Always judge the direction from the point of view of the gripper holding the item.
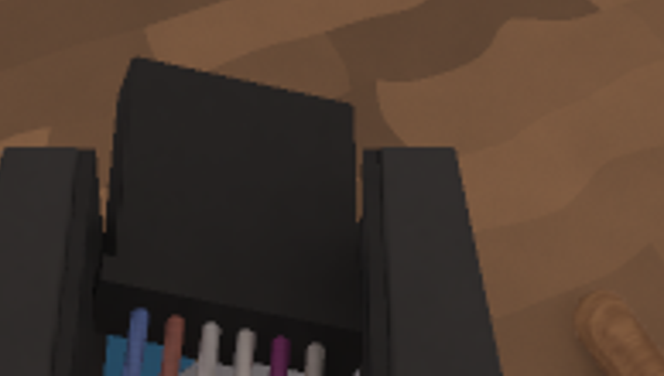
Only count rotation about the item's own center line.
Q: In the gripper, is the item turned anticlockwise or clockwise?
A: clockwise
